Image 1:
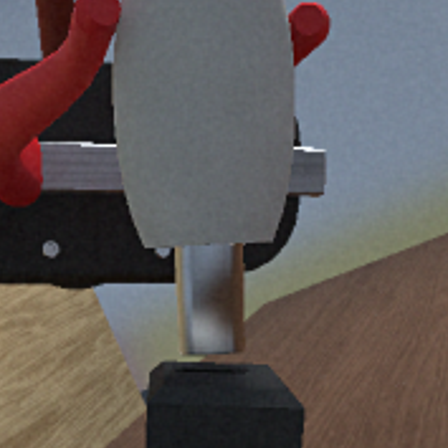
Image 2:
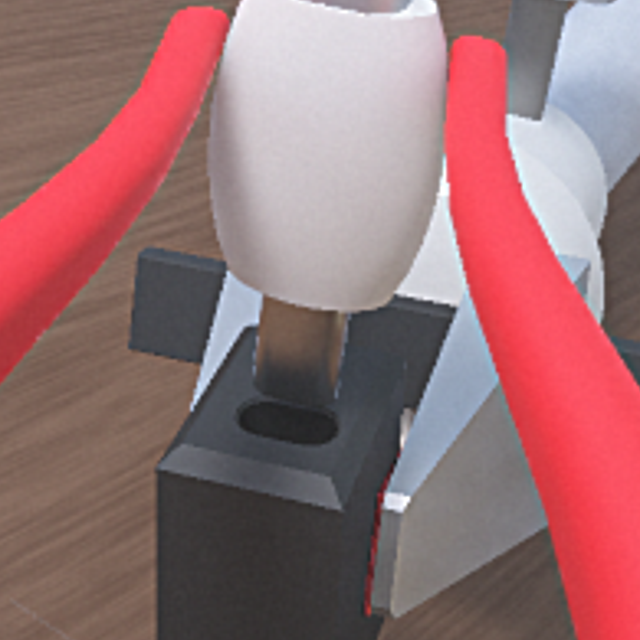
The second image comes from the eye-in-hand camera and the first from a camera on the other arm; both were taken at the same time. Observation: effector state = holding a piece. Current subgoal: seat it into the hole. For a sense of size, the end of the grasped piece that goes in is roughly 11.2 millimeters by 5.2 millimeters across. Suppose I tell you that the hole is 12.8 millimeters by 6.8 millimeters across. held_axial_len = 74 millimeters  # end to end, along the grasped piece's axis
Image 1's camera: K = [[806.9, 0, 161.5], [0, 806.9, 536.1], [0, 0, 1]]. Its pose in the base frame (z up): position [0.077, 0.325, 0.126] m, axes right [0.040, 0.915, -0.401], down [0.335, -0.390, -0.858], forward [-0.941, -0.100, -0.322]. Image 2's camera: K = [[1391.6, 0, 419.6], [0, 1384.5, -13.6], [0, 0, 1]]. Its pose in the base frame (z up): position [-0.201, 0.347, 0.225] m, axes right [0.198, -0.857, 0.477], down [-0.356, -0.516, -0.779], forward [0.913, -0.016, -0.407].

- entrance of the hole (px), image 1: [209, 369]
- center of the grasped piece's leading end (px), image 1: [212, 353]
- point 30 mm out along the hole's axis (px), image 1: [219, 179]
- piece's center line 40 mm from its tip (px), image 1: [204, 86]
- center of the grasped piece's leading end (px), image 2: [294, 389]
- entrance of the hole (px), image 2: [288, 420]
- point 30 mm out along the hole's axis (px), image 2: [296, 215]
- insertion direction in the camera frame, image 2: [-0.06, 0.93, 0.36]
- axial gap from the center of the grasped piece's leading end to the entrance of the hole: 3.1 mm
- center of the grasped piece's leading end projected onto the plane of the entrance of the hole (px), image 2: [293, 408]
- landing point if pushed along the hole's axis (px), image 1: [211, 371]

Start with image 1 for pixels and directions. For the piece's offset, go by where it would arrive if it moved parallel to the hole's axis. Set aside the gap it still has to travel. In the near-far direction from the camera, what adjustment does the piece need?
Move it farther from the camera.

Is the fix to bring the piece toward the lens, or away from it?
Away from the lens, 2.4 mm.

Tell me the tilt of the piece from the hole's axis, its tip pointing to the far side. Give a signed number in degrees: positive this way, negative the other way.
-1

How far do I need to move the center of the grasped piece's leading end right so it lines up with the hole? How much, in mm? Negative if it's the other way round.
-0.2

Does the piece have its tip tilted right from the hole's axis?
yes

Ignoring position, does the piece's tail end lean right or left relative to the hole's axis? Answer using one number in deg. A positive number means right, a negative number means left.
-5

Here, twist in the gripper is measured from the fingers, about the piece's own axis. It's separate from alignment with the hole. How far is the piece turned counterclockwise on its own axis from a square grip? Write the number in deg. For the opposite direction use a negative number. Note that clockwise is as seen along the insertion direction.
-8

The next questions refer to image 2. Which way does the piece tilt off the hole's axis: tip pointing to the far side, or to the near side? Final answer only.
far side

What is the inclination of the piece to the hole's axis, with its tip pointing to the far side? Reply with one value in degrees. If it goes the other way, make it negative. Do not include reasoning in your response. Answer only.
3

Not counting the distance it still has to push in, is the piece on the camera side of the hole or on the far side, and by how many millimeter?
On the far side, 2.3 mm.

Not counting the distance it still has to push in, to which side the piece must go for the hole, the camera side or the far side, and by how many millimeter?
To the camera side, 2.3 mm.
